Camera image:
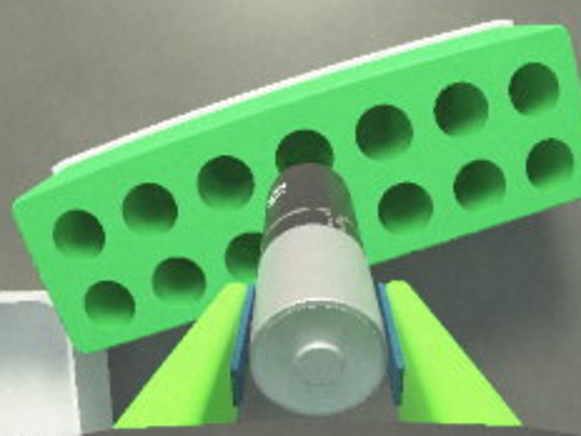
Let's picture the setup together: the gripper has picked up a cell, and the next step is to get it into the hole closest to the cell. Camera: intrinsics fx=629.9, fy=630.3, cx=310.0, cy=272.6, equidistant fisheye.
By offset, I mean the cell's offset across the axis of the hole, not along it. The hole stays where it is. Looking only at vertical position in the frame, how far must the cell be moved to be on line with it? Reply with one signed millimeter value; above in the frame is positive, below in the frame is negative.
-2.3 mm
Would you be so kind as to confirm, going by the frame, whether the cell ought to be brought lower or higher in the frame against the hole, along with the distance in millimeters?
Lower, 2.3 mm
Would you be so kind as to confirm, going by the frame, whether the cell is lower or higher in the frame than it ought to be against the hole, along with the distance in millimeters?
Higher, 2.3 mm
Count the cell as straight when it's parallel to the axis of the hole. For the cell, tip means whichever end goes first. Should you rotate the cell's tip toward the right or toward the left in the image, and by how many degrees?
Toward the left, 2°
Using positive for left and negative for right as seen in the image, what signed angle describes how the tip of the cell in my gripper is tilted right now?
-2°
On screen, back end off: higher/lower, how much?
Lower, 5°
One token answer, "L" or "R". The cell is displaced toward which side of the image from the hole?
L
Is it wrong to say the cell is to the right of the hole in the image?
Yes
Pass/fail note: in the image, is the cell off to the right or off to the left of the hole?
Off to the left
